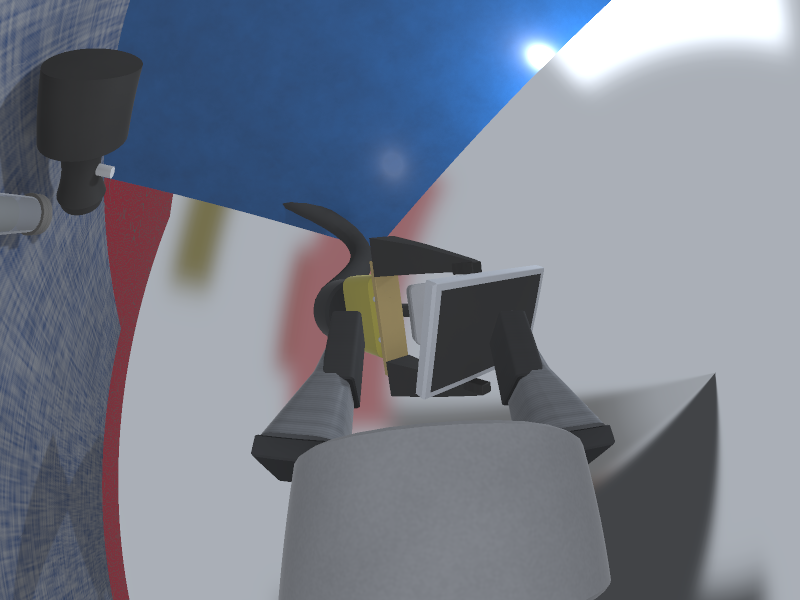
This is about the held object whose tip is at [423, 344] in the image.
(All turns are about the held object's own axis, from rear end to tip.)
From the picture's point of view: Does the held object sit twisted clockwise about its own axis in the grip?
yes
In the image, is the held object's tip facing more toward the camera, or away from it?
toward
